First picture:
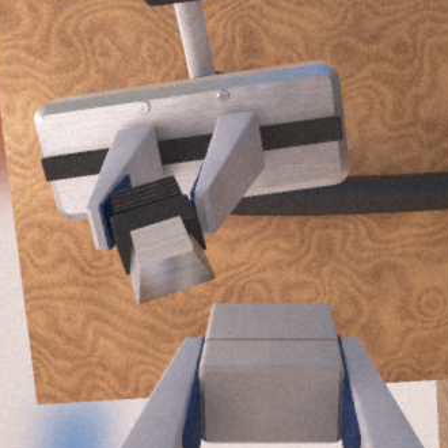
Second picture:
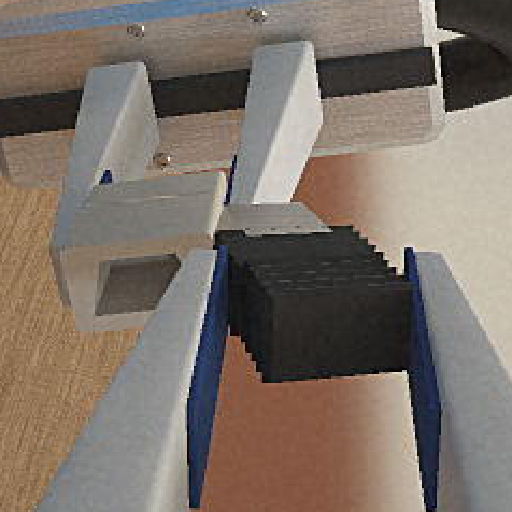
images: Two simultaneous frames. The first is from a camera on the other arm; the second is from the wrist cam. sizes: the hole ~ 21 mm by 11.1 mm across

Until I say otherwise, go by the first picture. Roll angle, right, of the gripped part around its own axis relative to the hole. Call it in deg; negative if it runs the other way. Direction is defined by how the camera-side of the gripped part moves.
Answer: -12

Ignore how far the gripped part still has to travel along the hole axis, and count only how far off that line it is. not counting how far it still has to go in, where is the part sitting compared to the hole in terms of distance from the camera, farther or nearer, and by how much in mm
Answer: nearer, 8 mm

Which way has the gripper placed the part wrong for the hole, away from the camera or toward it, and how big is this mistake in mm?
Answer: Toward the camera, 8 mm.

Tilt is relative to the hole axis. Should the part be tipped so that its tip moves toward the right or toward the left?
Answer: Its tip should move toward the left.

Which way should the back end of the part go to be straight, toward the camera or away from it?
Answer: Away from the camera, by 6°.

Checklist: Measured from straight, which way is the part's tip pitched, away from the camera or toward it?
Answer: The tip is pitched 6° away from the camera.
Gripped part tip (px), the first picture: (172, 275)
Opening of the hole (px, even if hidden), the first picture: (271, 337)
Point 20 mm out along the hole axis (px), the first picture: (271, 299)
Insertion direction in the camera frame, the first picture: [0.00, 0.30, -0.96]
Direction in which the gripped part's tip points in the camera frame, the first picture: [0.31, 0.42, -0.85]
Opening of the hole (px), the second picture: (143, 284)
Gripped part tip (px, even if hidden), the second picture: (261, 233)
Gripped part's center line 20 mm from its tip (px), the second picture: (292, 272)
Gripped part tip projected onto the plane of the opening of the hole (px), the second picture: (263, 209)
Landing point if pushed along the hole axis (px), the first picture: (166, 290)
